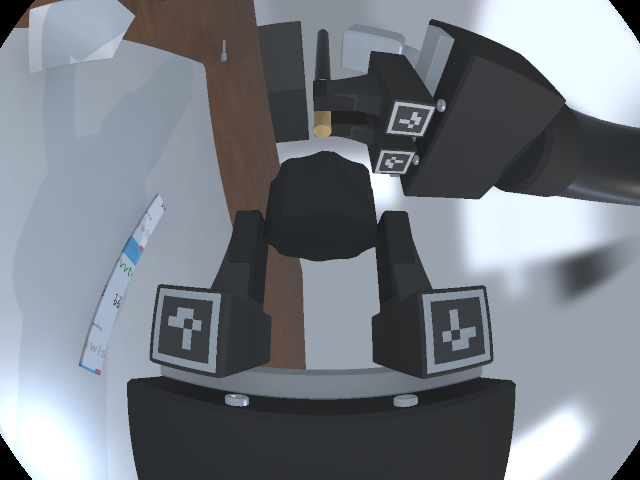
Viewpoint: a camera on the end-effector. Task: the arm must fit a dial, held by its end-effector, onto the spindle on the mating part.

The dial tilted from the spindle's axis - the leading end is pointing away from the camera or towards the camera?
Away
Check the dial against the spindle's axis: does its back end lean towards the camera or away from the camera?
Towards
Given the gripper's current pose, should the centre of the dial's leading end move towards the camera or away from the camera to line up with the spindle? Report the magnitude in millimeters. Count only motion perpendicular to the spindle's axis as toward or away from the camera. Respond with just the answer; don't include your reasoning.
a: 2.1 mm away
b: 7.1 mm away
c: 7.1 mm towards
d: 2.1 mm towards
d
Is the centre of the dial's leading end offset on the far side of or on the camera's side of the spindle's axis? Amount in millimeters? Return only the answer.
2.1 mm to the far side
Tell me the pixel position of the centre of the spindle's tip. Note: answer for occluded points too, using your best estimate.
(322, 131)
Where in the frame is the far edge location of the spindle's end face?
(322, 137)
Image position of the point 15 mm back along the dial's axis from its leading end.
(321, 226)
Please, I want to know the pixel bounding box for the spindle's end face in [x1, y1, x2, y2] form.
[313, 125, 331, 137]
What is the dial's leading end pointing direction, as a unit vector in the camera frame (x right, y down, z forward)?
[0.00, -0.91, 0.42]
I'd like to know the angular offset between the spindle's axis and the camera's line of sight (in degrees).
42
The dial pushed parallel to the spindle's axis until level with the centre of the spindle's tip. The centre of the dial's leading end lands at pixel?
(322, 135)
